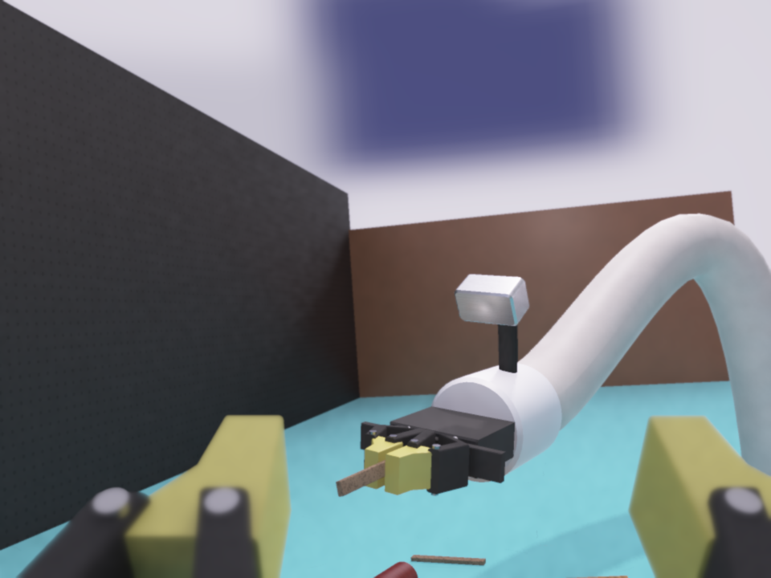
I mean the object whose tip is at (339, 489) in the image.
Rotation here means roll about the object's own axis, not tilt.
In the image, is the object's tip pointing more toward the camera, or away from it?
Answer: toward

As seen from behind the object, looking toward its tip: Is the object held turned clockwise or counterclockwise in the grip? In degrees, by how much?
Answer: 15.3 degrees clockwise
